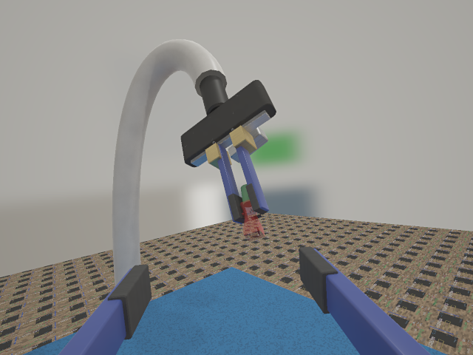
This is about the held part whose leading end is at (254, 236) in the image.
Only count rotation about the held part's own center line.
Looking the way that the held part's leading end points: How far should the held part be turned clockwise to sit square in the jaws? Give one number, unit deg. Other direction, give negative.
12
